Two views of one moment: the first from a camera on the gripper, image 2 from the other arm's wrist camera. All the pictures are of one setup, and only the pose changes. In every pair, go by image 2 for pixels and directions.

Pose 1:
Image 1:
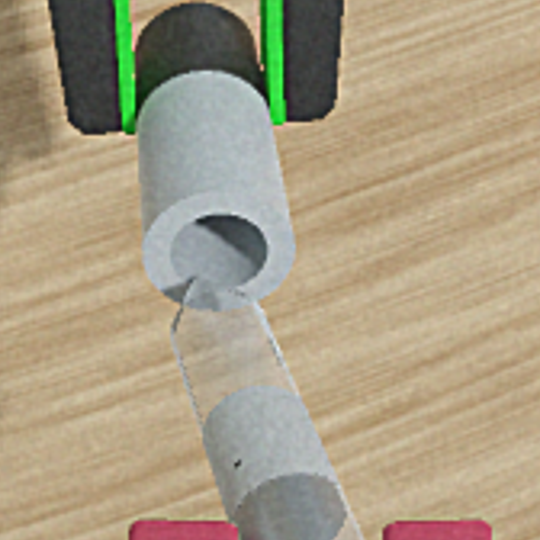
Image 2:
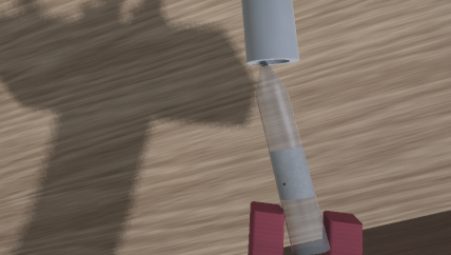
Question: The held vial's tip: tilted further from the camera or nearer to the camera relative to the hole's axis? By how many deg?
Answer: Further, 6.1 degrees

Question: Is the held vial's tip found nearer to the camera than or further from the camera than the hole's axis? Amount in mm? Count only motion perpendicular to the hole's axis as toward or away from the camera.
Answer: Further, 3.8 mm

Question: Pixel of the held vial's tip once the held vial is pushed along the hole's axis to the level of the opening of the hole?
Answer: (264, 64)

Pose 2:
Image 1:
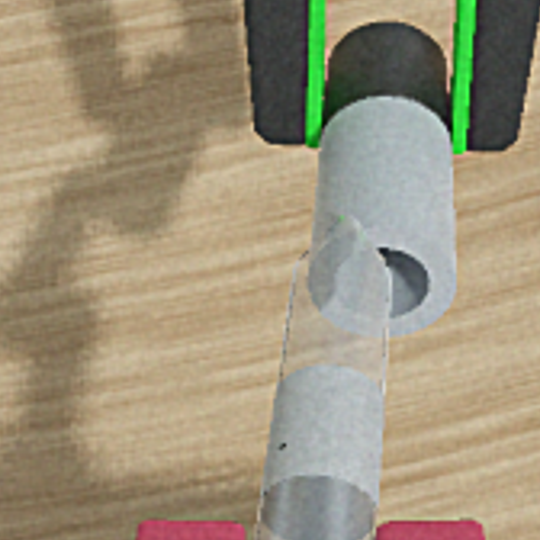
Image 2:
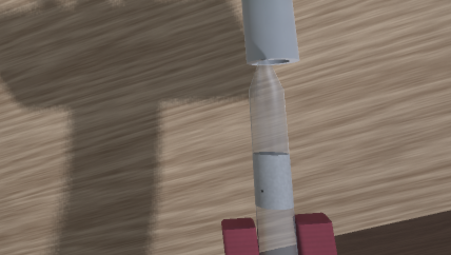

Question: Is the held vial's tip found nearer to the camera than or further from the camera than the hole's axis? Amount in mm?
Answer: Nearer, 9.2 mm

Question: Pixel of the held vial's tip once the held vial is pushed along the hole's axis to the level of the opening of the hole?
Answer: (263, 58)

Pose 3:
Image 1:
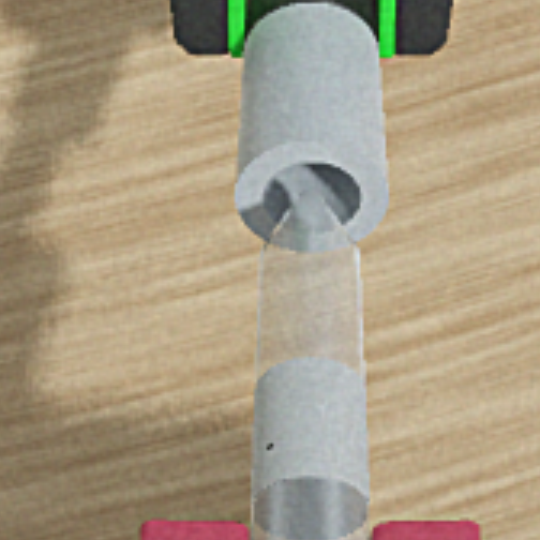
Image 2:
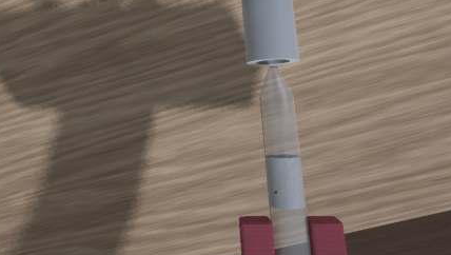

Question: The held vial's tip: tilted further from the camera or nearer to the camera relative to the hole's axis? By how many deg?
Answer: 0.0 degrees

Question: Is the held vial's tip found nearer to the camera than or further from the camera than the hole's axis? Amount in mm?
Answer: Nearer, 1.6 mm

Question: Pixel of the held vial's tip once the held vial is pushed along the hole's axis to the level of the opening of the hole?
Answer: (272, 61)
